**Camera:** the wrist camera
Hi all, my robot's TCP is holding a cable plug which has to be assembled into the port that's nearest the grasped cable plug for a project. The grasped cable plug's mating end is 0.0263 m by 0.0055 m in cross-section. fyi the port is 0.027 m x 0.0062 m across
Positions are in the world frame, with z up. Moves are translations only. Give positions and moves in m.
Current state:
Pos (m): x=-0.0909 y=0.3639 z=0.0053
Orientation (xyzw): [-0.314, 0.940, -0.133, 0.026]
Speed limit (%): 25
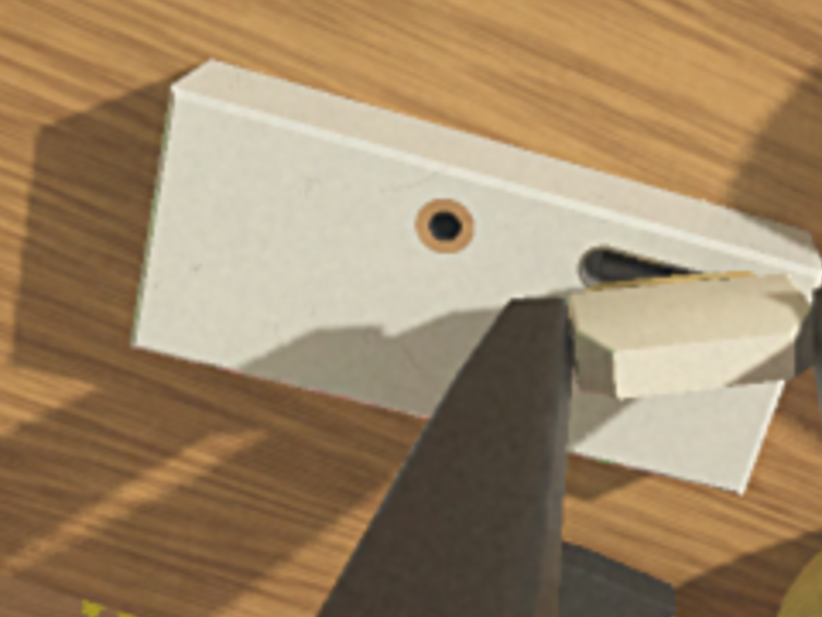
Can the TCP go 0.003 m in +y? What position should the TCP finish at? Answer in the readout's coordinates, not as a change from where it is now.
x=-0.0909 y=0.3669 z=0.0053
